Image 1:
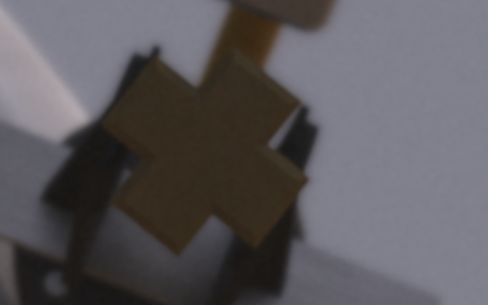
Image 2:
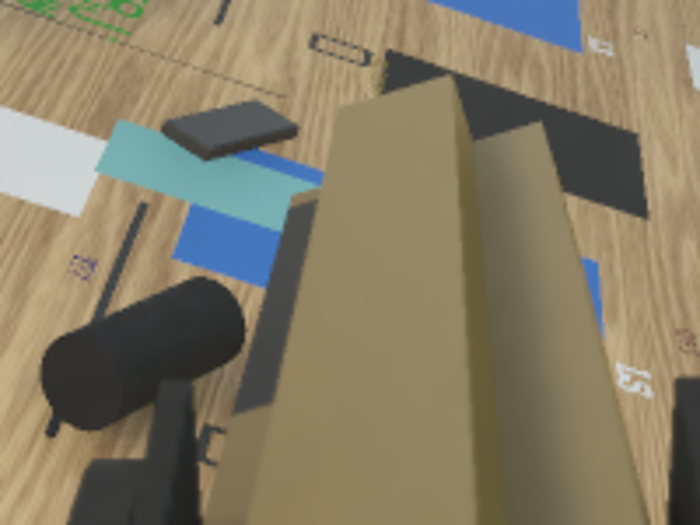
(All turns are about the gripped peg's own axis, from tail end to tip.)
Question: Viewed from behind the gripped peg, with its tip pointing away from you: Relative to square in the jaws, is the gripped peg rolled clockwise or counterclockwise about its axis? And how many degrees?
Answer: 17° counterclockwise
